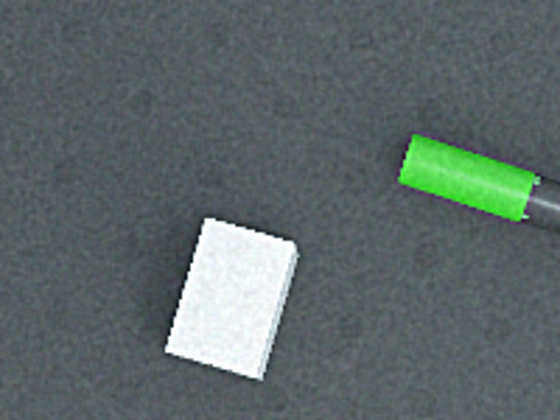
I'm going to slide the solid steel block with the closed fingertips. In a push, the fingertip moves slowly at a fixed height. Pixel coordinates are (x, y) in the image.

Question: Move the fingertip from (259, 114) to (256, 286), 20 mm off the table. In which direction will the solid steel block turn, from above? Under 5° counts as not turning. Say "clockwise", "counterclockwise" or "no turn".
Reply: clockwise
